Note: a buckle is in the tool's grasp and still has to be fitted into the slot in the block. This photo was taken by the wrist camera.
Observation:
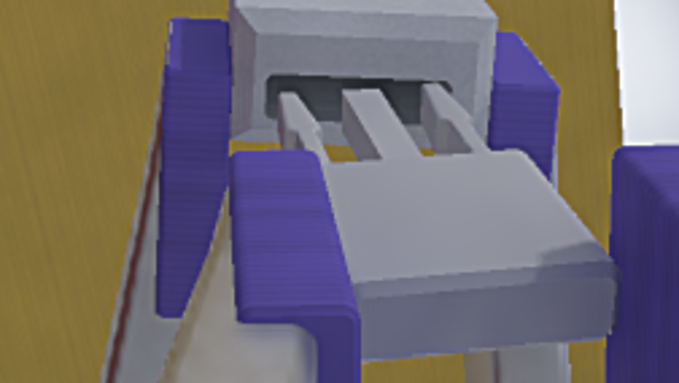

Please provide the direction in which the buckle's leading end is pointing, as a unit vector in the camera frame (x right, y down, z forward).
[-0.14, -0.29, 0.95]
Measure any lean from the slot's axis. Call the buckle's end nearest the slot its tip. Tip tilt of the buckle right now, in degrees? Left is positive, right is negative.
+6°
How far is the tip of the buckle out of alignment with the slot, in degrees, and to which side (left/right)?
6 degrees, left
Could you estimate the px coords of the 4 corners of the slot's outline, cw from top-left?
[266, 73], [452, 81], [449, 126], [263, 119]
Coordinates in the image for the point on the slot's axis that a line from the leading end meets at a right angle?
[360, 106]
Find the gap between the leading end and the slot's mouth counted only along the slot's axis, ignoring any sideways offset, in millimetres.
2.1
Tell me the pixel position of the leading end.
[358, 107]
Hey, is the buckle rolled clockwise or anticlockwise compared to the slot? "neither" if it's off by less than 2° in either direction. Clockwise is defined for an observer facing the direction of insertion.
anticlockwise
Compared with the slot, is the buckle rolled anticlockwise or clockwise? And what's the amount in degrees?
3° anticlockwise
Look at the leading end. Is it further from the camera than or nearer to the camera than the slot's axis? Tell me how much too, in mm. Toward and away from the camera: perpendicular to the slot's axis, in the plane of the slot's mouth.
0.1 mm further
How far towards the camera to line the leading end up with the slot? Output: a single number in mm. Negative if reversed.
0.1
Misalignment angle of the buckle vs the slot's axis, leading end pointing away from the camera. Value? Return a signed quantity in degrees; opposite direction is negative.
-8
